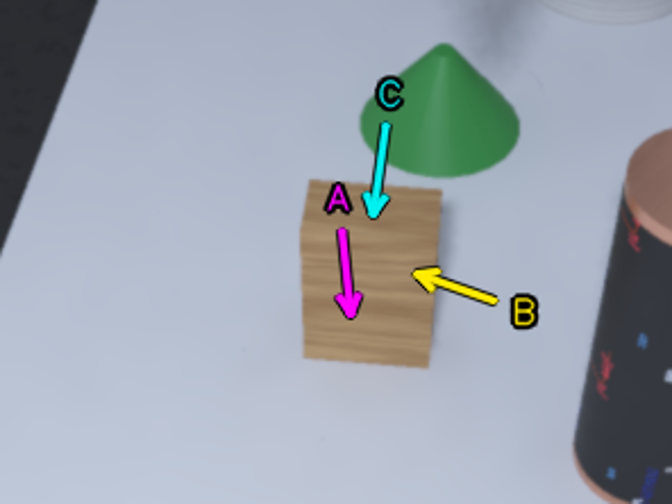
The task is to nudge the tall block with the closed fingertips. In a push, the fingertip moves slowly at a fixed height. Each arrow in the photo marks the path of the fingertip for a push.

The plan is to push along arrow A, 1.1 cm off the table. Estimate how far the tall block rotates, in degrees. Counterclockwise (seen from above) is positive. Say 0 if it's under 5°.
17
